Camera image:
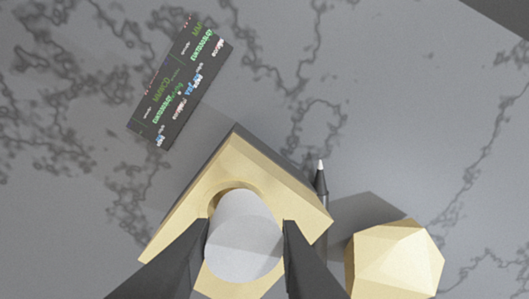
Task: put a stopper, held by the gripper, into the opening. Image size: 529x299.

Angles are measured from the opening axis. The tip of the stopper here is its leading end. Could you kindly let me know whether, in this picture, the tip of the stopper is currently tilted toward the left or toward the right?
The tip is tilted toward the left.
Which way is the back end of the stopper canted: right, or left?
It's canted right.
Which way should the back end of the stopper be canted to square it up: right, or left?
It should be canted left.
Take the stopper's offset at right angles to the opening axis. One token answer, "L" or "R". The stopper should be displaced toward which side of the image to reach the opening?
L
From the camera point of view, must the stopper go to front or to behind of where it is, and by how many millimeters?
To behind, 5.0 mm
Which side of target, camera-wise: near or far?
Near.
